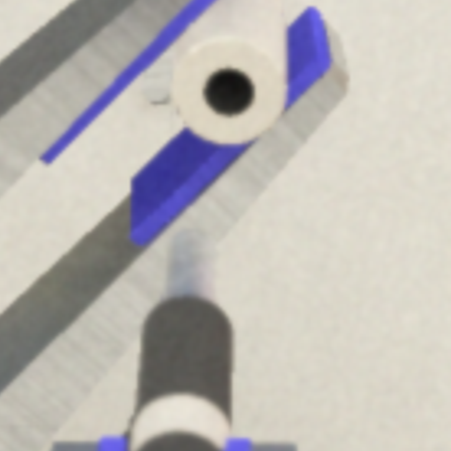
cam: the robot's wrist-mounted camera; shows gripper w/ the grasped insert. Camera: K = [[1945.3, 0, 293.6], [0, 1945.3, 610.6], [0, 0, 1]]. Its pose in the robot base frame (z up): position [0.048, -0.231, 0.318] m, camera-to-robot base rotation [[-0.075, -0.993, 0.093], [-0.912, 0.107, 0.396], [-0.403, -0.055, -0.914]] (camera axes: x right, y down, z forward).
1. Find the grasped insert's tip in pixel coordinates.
(192, 250)
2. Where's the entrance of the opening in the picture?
(229, 92)
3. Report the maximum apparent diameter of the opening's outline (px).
52 px
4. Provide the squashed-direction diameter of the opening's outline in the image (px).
49 px
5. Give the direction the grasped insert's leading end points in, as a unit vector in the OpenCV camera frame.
[-0.01, -0.63, 0.77]
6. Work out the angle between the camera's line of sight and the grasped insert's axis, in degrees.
29 deg
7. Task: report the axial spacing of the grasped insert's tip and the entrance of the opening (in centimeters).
2.9 cm
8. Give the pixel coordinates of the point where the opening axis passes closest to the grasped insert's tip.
(225, 217)
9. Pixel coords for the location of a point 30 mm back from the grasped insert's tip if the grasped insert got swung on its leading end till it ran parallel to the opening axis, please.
(183, 417)
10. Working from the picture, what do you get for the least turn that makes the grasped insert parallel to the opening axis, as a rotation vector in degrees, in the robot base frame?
[0, 0, 0]
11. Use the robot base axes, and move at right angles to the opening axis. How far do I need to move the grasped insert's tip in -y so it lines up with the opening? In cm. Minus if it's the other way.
0.4
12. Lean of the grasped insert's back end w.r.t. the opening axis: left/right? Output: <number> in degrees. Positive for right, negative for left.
0
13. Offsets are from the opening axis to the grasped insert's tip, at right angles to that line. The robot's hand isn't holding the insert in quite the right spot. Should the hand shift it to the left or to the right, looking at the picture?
It should shift it to the right.
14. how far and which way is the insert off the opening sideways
3 mm left
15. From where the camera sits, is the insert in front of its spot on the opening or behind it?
behind
